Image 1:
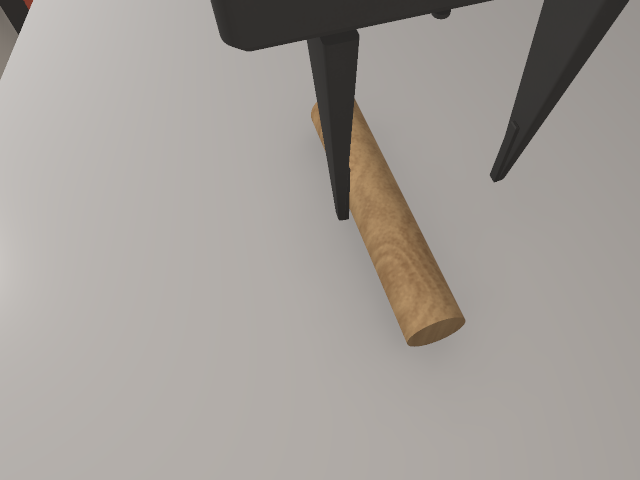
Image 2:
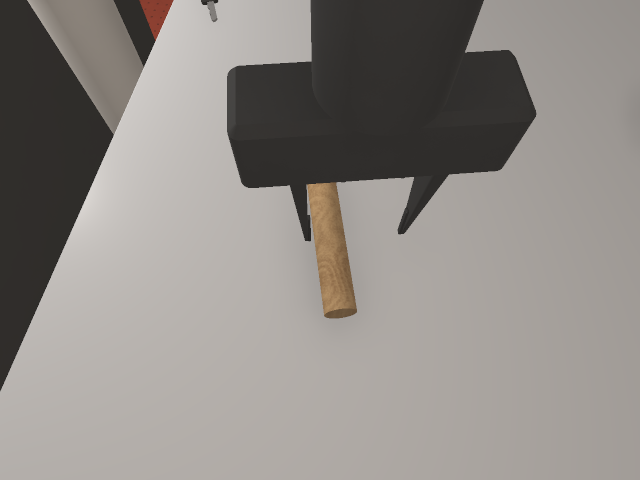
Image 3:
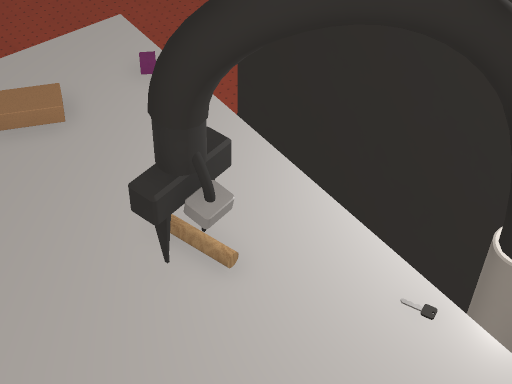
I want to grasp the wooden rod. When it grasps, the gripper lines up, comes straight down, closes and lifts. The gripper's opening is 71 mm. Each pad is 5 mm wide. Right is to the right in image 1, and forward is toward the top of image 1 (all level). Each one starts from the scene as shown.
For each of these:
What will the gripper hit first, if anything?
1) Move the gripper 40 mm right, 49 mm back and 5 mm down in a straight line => The wooden rod
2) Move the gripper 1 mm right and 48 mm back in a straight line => Nothing
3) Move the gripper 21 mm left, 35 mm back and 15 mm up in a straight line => Nothing
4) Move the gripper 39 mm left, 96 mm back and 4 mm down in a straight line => The wooden rod
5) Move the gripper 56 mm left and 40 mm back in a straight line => The wooden rod
